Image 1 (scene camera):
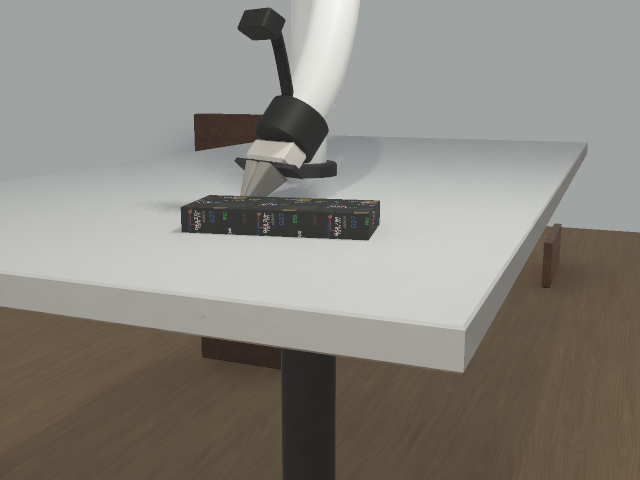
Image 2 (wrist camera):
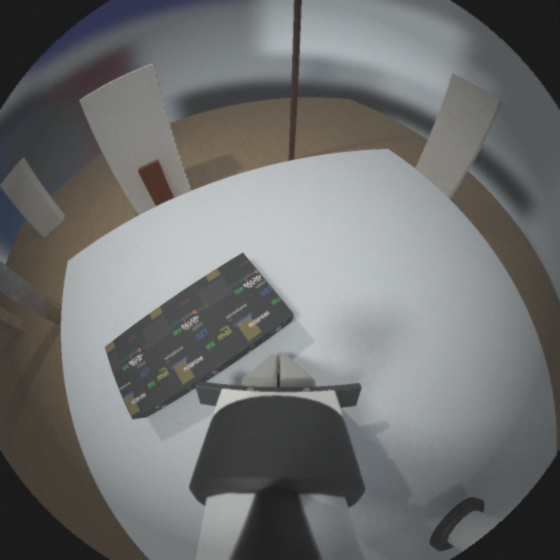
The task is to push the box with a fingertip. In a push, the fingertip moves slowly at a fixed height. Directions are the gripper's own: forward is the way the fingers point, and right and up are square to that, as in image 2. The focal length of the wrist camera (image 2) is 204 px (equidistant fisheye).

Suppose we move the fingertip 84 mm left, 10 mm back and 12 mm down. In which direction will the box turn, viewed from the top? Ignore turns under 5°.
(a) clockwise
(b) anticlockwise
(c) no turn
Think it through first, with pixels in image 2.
The push goes from (278, 360) to (183, 370).
In image 2, it goes mostly left.
The center of mass is at (188, 339).
The push's line passes below the center of mass.
Pushing left, below the center of mass, turns it clockwise.
Answer: a

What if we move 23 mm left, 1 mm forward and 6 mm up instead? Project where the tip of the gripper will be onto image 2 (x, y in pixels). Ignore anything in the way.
(250, 353)

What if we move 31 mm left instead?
(241, 359)

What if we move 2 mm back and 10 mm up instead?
(278, 351)

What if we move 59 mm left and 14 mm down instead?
(213, 369)
